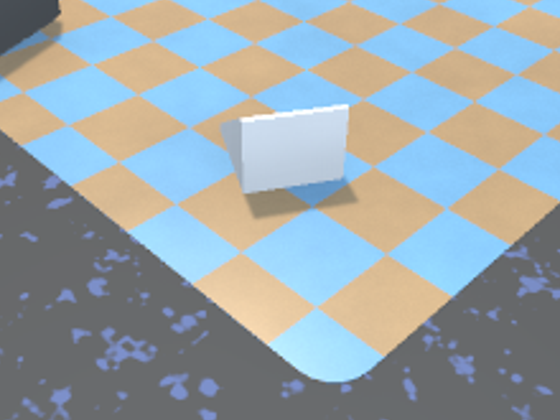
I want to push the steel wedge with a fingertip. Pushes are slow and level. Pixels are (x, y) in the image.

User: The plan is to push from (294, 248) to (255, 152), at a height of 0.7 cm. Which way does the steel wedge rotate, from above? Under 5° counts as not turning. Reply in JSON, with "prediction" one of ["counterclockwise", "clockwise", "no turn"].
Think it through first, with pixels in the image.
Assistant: In the image, it goes mostly up.
The center of mass is at (283, 138). Projected to the push's height, it's at (283, 143).
The push's line passes left of the center of mass.
Pushing up, left of the center of mass, turns it clockwise.
Answer: {"prediction": "clockwise"}
